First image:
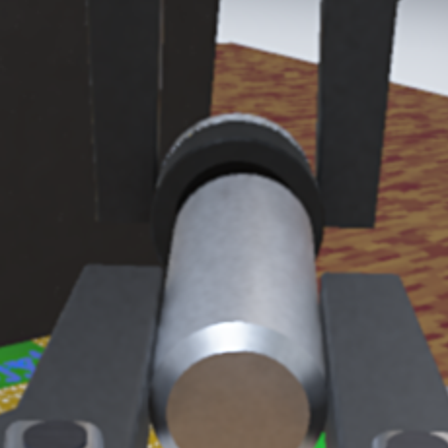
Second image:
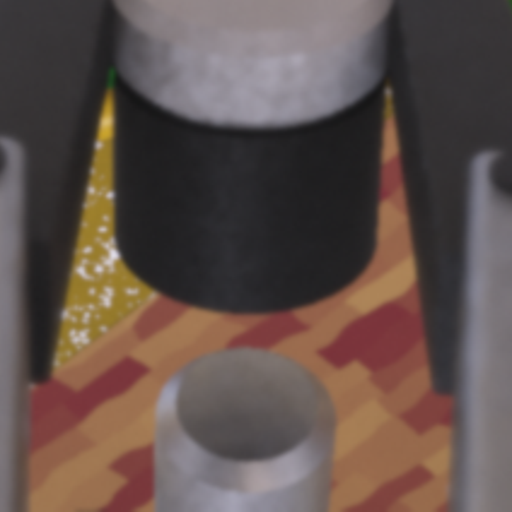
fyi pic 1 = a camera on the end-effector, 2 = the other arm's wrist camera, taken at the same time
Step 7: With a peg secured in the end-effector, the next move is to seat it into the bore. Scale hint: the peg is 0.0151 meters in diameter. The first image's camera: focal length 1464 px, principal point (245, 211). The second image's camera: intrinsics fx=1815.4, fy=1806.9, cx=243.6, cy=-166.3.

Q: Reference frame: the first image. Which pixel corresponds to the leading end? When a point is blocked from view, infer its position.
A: (243, 234)
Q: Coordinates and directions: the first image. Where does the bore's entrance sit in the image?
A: (237, 223)
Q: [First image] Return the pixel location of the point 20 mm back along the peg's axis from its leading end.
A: (241, 306)
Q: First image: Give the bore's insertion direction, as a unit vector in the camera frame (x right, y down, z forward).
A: [-0.01, -0.19, 0.98]
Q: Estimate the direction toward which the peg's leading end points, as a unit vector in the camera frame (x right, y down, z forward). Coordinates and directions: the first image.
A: [0.01, -0.33, 0.94]
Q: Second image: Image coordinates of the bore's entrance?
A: (245, 234)
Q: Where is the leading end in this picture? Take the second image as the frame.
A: (246, 403)
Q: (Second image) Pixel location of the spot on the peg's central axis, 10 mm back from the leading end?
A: (242, 482)
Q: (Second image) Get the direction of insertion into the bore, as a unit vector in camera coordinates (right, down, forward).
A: [0.02, -0.92, -0.40]
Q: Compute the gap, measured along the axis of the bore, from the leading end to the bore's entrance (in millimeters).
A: 15.6
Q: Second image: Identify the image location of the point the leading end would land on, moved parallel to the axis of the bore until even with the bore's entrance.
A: (251, 248)
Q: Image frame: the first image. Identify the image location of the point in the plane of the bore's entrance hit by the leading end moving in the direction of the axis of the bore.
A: (242, 208)
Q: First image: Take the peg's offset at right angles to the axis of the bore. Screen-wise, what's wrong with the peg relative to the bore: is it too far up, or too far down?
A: It's too far up on the screen.
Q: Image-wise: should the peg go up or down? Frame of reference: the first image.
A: Down
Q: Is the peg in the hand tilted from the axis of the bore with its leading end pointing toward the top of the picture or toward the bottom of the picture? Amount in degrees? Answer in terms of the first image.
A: 8° up
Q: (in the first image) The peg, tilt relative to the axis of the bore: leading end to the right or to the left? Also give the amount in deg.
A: 1° right
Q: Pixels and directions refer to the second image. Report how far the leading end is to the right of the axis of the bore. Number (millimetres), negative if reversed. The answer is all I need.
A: 0.5
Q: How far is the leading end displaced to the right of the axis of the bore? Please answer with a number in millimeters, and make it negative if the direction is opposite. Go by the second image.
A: 0.5
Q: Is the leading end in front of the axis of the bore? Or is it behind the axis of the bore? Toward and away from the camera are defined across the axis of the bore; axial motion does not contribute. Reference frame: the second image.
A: In front
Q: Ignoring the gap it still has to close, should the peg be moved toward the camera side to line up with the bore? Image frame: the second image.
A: No
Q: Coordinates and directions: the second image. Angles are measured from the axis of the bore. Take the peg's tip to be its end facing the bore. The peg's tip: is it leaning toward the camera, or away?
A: toward
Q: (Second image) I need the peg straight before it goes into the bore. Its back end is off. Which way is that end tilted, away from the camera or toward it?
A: Away from the camera.
